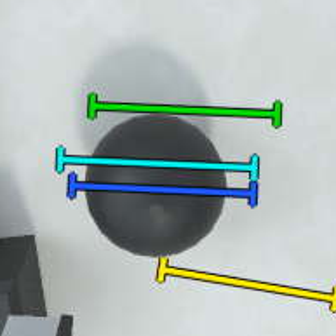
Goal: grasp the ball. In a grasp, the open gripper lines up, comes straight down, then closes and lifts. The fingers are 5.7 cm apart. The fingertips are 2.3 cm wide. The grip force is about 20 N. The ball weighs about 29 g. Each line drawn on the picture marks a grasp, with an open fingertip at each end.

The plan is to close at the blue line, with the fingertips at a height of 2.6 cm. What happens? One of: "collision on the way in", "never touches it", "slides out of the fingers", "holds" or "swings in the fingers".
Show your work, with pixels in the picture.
Open fingertips: [72, 185] and [253, 193]
Way in: clear.
The fingers overlap it by 1.9 cm from their tips.
Width at the pads: 4.3 cm
Once gripped, the pads press on it about 10° from head-on.
Weight: about 29 g
Center of mass: [155, 184], 0.0 cm horizontally from the middle of where it's gripped
The pads can hold that.
Answer: holds
